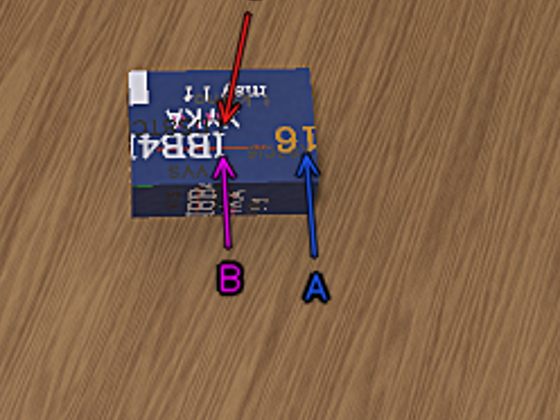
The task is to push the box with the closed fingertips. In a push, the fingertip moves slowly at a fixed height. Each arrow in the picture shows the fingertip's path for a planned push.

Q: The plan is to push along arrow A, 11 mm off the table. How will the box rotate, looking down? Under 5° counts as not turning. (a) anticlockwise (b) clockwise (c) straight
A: a

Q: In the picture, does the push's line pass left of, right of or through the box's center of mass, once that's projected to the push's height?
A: Right of it

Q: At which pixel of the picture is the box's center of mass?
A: (220, 143)

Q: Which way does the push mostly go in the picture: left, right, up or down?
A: up

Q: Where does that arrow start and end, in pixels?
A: From (314, 255) to (306, 156)
